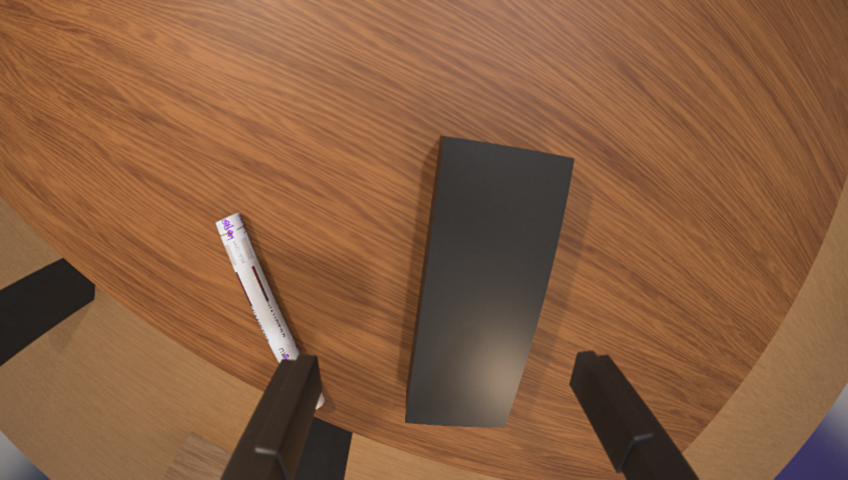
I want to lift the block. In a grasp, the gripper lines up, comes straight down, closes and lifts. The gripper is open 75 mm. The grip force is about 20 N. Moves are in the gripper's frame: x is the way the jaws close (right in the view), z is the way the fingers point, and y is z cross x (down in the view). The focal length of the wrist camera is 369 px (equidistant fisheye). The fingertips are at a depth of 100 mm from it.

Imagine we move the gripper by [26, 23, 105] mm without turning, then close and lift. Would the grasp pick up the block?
Yes.

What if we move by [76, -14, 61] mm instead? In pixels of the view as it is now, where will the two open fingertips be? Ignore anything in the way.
[528, 259] and [664, 257]

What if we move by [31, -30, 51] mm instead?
[426, 228] and [603, 231]

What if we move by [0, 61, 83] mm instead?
[366, 370] and [498, 369]

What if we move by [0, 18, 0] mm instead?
[328, 416] and [560, 411]

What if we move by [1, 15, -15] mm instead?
[322, 442] and [581, 434]

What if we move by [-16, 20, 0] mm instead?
[282, 415] and [514, 419]

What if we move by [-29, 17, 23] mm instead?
[268, 366] and [467, 373]

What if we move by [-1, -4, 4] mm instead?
[318, 354] and [566, 351]
